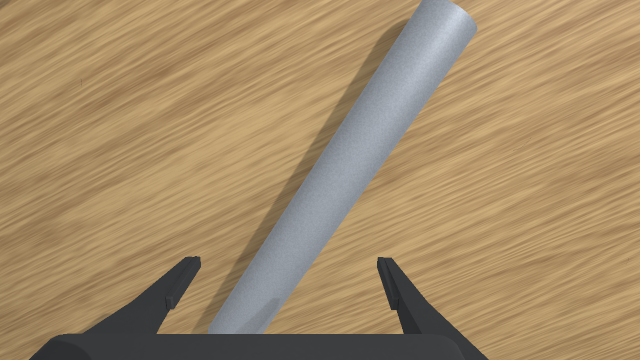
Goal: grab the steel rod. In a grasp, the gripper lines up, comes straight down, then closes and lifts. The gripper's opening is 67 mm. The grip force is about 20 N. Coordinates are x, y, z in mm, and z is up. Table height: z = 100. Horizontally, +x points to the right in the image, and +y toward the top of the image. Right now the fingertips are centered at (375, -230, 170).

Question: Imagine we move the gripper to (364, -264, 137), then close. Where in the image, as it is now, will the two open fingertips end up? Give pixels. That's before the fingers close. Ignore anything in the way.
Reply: (208, 289) and (342, 289)

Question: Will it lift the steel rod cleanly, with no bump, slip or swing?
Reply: No

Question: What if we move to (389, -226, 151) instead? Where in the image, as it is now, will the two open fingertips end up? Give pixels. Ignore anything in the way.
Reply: (247, 230) and (402, 231)

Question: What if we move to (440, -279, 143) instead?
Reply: (358, 321) and (491, 321)

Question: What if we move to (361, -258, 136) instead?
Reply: (202, 277) and (335, 278)

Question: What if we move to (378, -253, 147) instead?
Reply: (230, 280) and (373, 281)

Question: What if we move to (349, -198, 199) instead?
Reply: (59, 210) and (304, 211)

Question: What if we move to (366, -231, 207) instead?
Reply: (125, 330) and (366, 331)

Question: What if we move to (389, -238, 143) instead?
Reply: (252, 247) and (395, 247)
